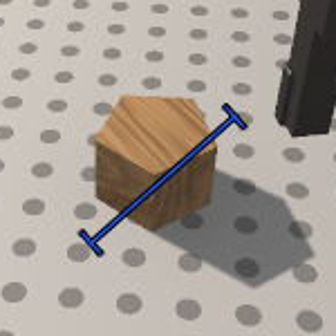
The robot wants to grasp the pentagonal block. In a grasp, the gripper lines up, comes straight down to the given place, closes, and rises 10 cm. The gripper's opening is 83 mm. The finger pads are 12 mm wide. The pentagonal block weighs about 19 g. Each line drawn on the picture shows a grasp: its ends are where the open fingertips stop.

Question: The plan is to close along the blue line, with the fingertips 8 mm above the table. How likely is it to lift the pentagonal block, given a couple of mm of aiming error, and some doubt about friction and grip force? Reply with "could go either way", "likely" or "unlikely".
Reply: likely
